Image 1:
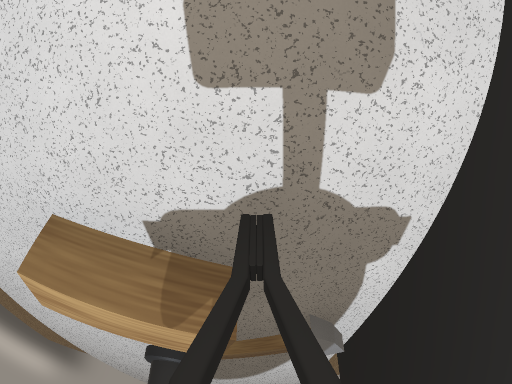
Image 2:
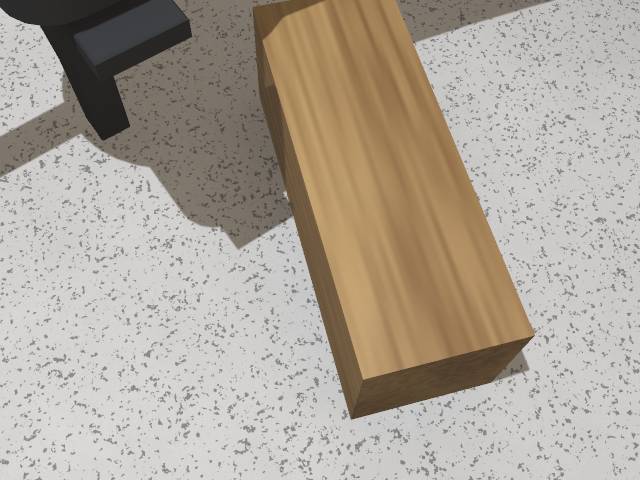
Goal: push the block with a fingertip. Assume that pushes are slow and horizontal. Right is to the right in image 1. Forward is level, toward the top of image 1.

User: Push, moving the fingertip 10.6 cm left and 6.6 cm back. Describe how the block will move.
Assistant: It slides, and turns counterclockwise by about 20° (seen from above).

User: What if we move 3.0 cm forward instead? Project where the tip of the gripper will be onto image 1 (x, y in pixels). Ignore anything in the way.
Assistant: (257, 165)

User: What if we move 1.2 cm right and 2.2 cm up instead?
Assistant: (287, 265)
